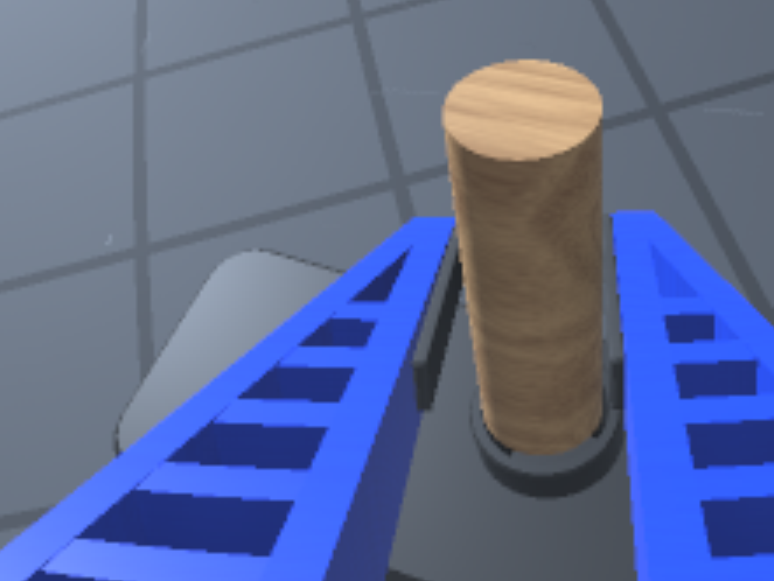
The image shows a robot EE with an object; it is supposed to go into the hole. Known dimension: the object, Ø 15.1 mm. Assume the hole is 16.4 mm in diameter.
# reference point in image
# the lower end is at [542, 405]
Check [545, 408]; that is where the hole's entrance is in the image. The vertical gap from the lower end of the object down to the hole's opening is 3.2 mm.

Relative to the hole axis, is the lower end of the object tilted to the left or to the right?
left
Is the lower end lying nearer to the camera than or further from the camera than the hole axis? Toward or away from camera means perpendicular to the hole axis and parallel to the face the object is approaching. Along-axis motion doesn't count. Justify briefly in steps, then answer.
Lower end at [542, 405], hole at [545, 408]
Gap along the axis ≈ 3.2 mm
Pushed straight in, it lands at [545, 417]
Its miss has a component of 9.3 px nearer to the camera
Scale that way ≈ 6.72 px/mm
Offset = 9.3 / 6.72 = 1.4 mm
So: nearer
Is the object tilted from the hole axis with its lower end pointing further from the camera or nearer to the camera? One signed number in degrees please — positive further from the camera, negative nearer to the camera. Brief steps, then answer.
Lower end at [542, 405]
30 mm back along its center line: [531, 241]
If it were straight, that would be at [514, 266]
The difference has a component of 22.6 px further from the camera
At about 7.58 px/mm, that's 22.6 / 7.58 = 3.0 mm
Its back end leans asin(3.0 / 30) = 6° that way, so its lower end points nearer to the camera
So: -6
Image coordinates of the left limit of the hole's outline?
[482, 420]
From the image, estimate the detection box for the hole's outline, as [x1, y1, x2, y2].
[482, 355, 608, 464]
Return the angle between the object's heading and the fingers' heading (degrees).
66°
